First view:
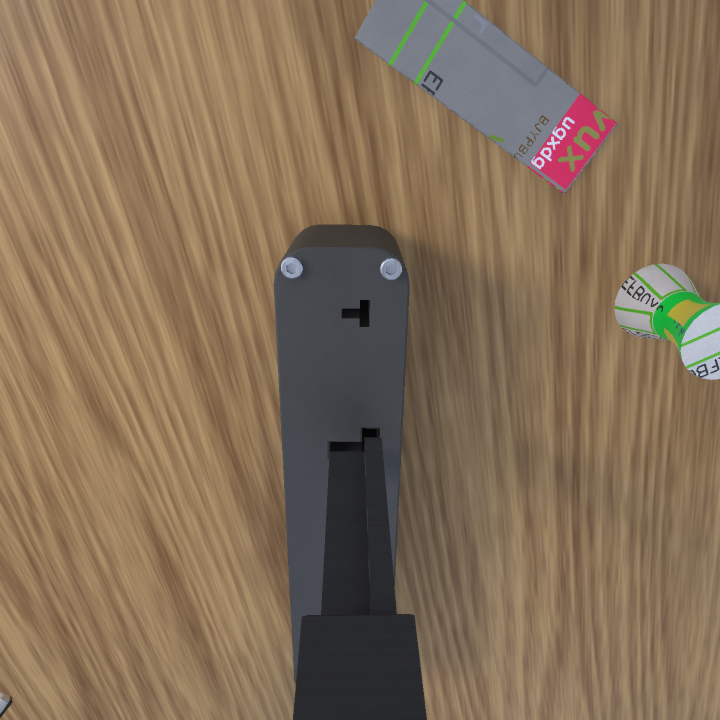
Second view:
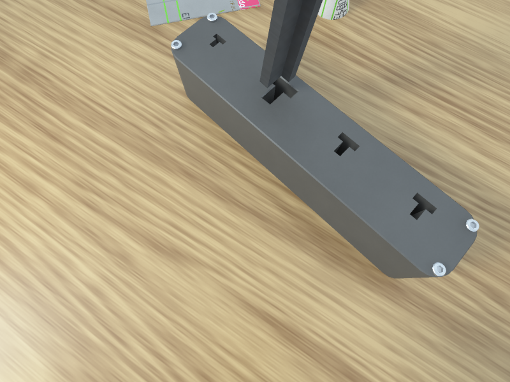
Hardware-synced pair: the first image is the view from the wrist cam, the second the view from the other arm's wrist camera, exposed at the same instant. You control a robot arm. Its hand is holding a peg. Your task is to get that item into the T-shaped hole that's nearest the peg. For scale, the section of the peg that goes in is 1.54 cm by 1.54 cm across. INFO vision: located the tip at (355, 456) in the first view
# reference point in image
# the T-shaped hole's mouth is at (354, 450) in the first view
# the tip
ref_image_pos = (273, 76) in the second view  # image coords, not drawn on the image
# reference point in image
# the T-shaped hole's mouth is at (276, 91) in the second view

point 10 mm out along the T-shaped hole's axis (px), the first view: (353, 469)
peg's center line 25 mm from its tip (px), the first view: (356, 517)
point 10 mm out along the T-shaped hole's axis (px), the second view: (278, 78)
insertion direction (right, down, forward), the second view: [-0.01, 0.30, 0.95]
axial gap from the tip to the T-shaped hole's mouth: 8.3 mm
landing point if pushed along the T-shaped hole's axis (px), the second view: (272, 86)
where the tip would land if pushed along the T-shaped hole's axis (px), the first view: (355, 441)

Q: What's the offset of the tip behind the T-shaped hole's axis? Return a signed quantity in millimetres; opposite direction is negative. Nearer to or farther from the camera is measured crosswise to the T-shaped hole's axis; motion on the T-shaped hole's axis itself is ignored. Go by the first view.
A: -3.3

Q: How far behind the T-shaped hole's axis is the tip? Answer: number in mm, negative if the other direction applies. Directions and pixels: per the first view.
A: -3.3

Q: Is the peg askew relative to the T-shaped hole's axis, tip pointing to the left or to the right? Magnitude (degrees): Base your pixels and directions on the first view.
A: left, 1.1 degrees

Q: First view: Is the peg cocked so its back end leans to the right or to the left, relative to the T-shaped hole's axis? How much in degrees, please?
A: right, 1.1 degrees

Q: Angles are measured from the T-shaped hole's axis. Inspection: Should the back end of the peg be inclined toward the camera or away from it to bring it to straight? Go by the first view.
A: The back end should be inclined 5.4° toward the camera.

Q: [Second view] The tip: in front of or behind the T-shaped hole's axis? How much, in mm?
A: behind, 2.3 mm

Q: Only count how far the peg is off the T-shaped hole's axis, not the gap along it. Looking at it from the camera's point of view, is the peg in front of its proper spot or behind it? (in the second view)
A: behind
